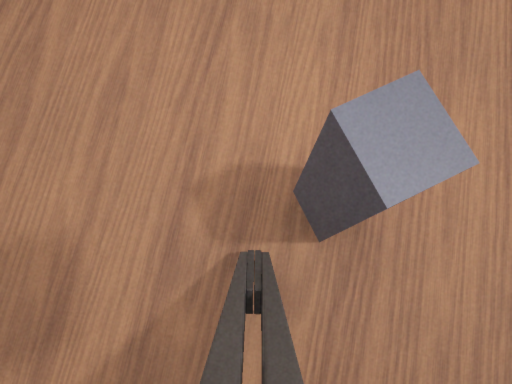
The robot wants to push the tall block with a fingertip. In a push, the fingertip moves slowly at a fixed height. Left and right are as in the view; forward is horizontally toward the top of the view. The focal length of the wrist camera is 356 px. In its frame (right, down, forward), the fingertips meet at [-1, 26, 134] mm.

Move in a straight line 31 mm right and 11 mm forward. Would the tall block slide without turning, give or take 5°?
No

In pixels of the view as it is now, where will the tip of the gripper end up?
[335, 230]

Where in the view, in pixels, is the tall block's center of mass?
[354, 182]

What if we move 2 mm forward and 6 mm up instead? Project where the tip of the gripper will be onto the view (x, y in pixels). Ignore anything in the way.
[254, 254]

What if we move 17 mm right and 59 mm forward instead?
[295, 116]
